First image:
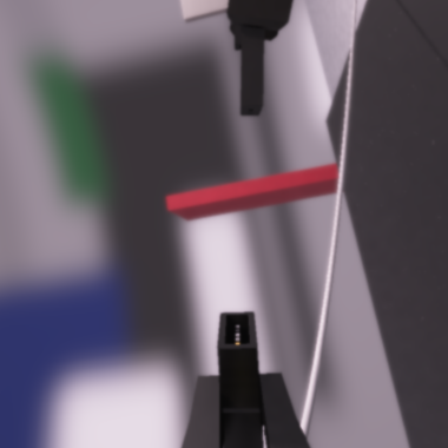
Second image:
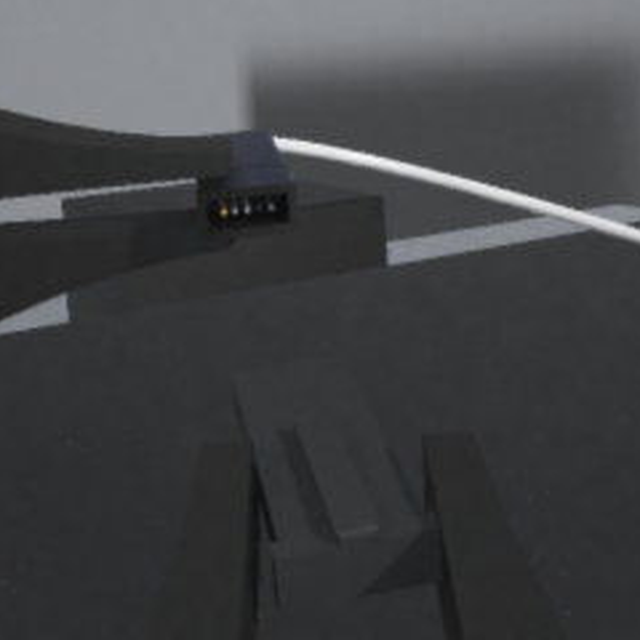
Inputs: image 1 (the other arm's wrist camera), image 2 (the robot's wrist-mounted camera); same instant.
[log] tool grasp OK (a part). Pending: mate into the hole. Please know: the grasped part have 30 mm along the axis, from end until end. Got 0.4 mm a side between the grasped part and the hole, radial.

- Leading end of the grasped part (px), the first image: (250,111)
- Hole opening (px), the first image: (237,328)
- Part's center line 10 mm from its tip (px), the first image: (251,63)
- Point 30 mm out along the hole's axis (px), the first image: (228,194)
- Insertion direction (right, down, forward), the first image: [0.07, 0.99, 0.09]
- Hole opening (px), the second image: (248,212)
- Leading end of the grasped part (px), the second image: (287,379)
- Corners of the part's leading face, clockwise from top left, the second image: (230,371), (340,352), (343,388), (234,407)
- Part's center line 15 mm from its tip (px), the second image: (319,461)
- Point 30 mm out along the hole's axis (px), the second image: (265,277)
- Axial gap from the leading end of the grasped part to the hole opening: 47 mm
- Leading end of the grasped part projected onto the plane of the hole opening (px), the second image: (253,245)
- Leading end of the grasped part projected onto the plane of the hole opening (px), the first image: (263,326)
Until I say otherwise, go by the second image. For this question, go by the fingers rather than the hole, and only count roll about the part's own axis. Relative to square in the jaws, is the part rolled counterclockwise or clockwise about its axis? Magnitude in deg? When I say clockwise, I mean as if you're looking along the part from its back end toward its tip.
0 degrees
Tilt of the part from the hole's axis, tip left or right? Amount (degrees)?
4 degrees left
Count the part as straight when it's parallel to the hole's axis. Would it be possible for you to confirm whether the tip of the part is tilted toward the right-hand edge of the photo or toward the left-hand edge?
It is tilted toward the left-hand edge.
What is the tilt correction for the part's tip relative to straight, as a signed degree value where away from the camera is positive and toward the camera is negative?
+5°
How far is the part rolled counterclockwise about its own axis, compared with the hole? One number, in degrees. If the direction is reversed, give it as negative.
0
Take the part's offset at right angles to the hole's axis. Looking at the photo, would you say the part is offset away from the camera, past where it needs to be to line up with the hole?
Yes
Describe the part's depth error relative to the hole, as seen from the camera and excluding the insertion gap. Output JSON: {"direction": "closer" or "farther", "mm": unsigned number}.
{"direction": "farther", "mm": 6}
